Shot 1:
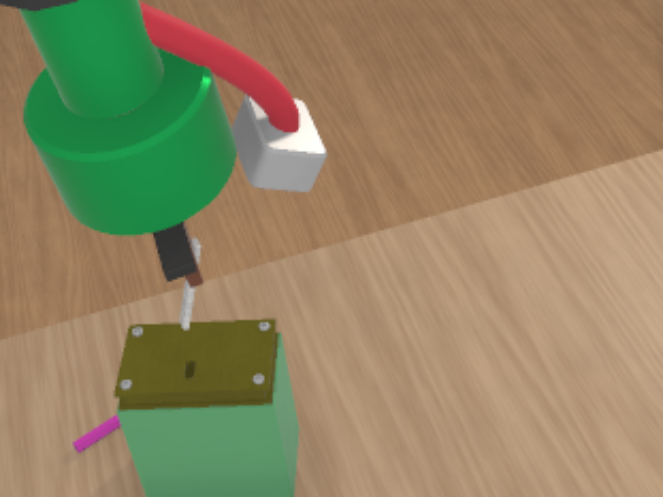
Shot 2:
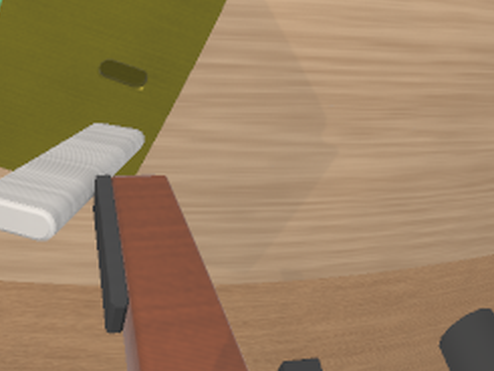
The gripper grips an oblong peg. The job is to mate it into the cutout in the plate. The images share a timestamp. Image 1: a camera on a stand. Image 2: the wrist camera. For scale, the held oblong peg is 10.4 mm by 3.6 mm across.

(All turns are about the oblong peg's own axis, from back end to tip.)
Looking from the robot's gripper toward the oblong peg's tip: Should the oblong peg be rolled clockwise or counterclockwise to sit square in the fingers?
counterclockwise

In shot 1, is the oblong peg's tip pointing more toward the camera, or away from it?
away

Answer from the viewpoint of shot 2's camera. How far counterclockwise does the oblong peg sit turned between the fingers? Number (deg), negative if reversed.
-6.8
